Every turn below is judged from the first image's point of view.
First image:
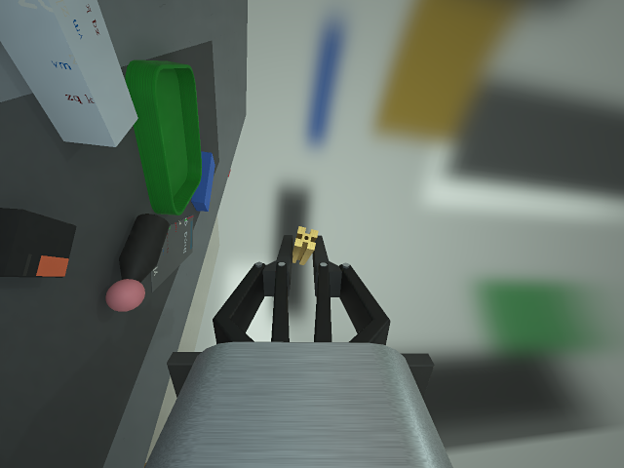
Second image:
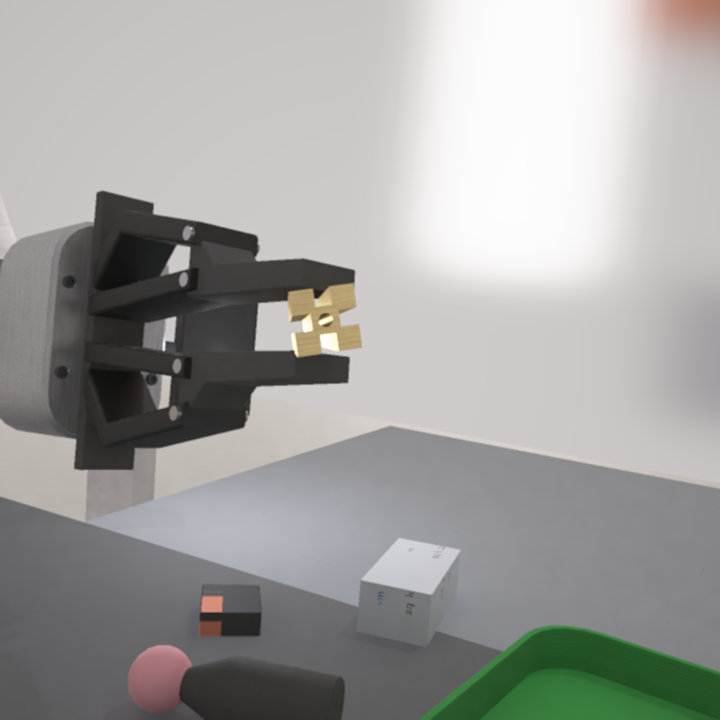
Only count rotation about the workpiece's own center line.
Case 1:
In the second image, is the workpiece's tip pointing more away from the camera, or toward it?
toward
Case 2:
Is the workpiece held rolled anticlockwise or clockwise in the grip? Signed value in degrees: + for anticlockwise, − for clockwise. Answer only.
-12.0
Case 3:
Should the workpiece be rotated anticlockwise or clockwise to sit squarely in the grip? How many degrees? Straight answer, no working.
12.0 degrees anticlockwise
